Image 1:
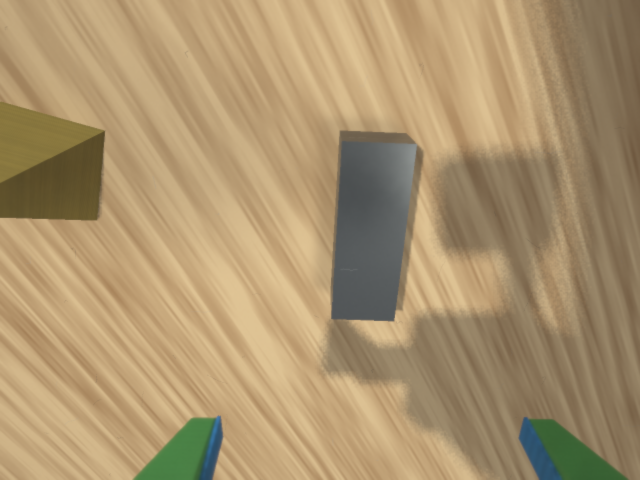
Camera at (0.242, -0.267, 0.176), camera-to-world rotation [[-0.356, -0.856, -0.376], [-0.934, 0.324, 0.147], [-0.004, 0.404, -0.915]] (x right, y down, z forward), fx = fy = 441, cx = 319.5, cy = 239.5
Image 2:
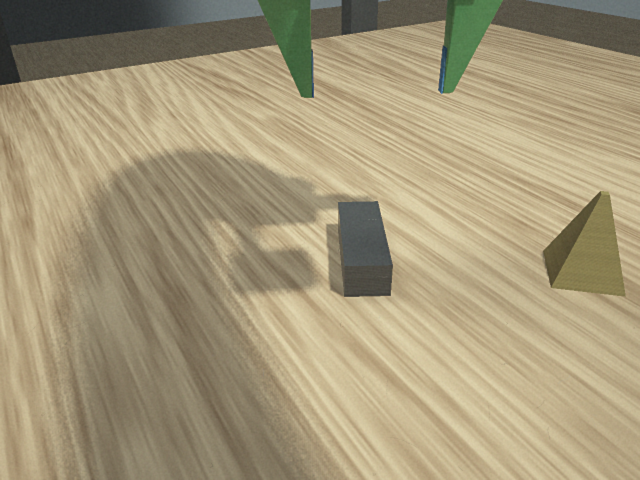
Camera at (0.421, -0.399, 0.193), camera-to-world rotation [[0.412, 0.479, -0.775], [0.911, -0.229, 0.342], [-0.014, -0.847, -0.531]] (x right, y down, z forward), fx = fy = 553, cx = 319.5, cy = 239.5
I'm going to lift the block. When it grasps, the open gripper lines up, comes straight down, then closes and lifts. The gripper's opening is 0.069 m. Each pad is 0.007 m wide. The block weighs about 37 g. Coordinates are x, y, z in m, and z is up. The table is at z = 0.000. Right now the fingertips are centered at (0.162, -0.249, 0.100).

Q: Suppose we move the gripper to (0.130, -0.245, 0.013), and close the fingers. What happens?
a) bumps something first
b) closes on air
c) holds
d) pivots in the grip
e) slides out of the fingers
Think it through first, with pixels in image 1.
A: Open fingertips: (286, 323) and (443, 324)
Their height above the table: 0.013 m
Way in: clear.
Between the pads: nothing. They close 0.004 m to the side of it.
Answer: b

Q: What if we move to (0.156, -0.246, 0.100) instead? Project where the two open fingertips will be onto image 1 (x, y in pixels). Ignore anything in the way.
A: (220, 445) and (511, 447)

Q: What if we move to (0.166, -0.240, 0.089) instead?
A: (191, 390) and (463, 391)

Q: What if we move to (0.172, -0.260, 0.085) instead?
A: (257, 340) and (533, 341)

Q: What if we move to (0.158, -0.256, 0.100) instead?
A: (256, 431) and (553, 432)
